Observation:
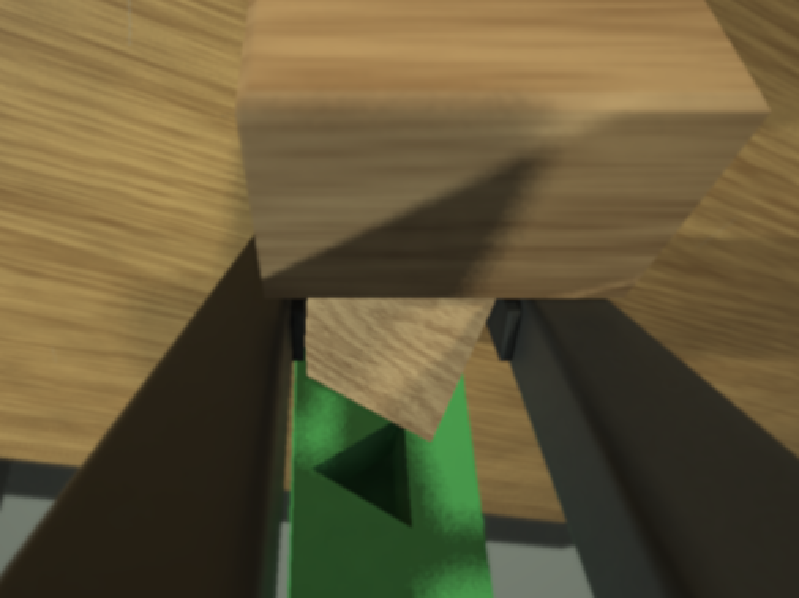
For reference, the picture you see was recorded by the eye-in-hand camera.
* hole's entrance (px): (375, 468)
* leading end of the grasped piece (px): (385, 375)
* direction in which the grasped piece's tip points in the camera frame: [0.00, 0.56, 0.83]
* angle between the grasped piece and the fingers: 65°
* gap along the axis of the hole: 42.6 mm
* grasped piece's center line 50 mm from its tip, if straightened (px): (411, 241)
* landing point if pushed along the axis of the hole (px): (373, 438)
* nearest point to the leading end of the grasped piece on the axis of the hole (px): (389, 412)
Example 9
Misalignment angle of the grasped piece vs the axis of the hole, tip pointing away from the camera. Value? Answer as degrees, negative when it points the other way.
0
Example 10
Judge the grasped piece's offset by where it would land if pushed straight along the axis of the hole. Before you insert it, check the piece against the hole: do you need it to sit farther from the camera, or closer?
Closer
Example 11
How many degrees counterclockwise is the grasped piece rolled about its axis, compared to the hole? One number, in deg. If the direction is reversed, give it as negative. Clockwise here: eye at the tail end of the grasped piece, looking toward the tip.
0
